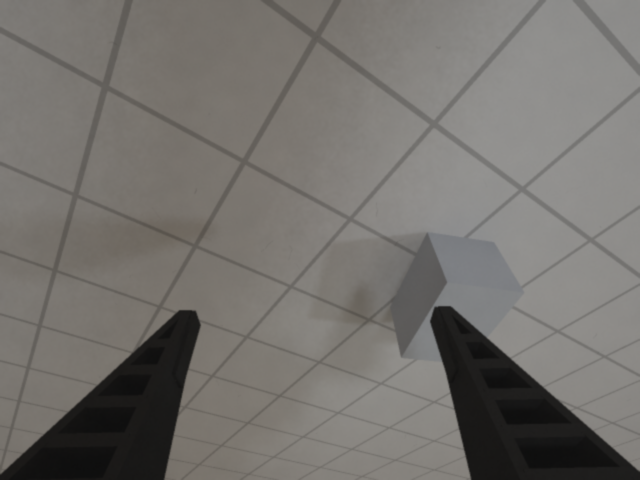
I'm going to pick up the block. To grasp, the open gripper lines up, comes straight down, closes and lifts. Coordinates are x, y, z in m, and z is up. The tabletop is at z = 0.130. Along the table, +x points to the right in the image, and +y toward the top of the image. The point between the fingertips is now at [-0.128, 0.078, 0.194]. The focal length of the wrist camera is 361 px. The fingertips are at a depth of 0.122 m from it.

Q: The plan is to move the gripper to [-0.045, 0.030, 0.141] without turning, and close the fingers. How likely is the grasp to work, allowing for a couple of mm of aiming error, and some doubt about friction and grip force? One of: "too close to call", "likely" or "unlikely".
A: likely

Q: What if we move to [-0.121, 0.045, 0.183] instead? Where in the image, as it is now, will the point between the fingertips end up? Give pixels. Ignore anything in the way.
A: [333, 346]

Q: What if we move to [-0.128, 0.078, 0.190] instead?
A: [315, 306]

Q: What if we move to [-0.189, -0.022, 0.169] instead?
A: [210, 394]

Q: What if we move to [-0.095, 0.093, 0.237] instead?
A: [468, 428]

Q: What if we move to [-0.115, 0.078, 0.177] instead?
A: [351, 279]

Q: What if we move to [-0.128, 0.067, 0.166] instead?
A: [315, 278]
